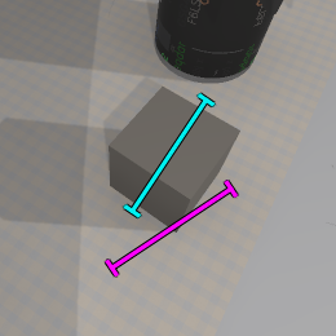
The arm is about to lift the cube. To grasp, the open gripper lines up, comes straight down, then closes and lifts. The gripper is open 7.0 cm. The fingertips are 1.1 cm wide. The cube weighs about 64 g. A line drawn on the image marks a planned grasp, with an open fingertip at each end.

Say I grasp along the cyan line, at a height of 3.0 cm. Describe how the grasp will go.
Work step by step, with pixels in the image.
Open fingertips: (132, 211) and (206, 99)
Way in: clear.
The fingers overlap it by 1.1 cm from their tips.
Width at the pads: 4.1 cm
Once gripped, the pads press on it about 5° from head-on.
Weight: about 64 g
Center of mass: (169, 160), 0.0 cm horizontally from the middle of where it's gripped
The pads can hold that.
Answer: It's held firmly, and lifts cleanly.
